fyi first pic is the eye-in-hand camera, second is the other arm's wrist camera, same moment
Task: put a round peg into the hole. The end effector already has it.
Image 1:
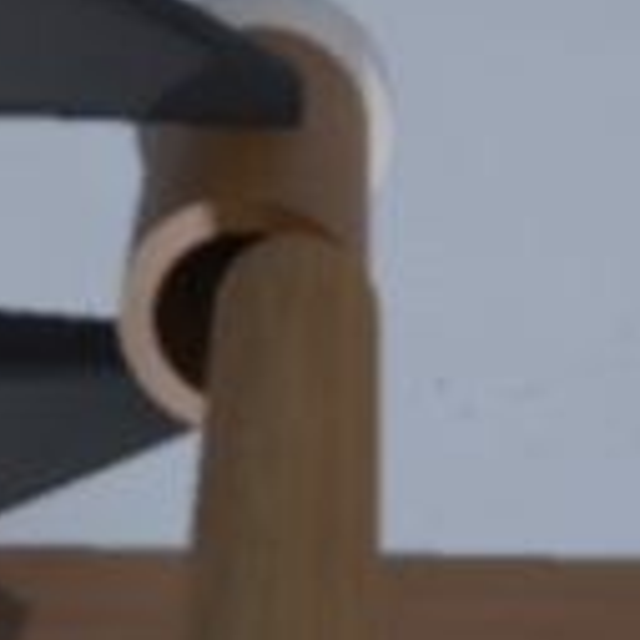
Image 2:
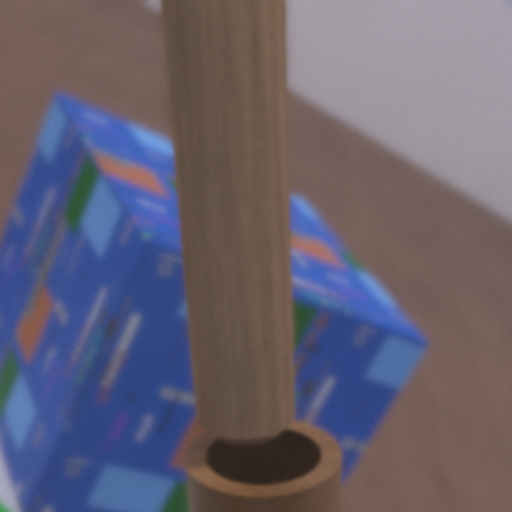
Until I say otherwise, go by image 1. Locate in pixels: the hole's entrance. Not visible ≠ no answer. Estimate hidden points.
(244, 320)

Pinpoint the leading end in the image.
(298, 303)

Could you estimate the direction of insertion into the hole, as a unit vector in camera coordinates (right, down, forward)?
[-0.01, -0.61, 0.80]

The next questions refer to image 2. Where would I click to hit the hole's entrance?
(263, 454)

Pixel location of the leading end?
(246, 429)

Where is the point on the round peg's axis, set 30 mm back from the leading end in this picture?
(229, 124)

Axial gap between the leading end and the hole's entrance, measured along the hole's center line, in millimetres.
1.1 mm

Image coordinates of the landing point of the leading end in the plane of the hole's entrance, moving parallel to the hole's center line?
(247, 438)

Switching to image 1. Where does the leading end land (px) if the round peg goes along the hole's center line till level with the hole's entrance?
(298, 296)

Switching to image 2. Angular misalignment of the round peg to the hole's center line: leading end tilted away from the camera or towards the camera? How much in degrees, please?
0.0°

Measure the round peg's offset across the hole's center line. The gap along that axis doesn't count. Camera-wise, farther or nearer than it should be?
Farther
